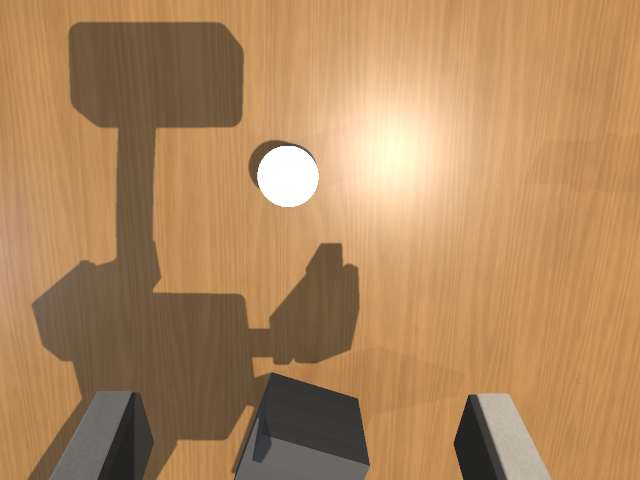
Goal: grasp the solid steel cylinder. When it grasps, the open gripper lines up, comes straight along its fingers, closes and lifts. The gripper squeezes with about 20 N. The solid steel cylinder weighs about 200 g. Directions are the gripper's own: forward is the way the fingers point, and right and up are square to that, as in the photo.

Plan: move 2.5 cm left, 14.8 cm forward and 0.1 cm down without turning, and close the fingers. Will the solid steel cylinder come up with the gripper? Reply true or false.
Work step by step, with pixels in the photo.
Open fingertips: (183, 175) and (339, 178)
Their height above the table: 1.9 cm
Way in: clear.
The fingers overlap it by 2.1 cm from their tips.
Width at the pads: 2.9 cm
Once gripped, the pads press on it head-on.
Weight: about 200 g
Center of mass: (289, 173)
The pads can hold that.
Answer: true

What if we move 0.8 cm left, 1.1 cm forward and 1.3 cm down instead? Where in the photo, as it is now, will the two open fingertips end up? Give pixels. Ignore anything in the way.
(141, 411) and (417, 413)

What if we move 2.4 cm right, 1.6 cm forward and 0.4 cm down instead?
(249, 379) and (524, 381)

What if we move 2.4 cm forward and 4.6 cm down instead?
(190, 439) and (417, 440)

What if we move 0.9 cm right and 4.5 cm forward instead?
(214, 303) and (452, 306)

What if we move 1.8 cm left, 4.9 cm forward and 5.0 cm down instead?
(160, 388) and (361, 389)
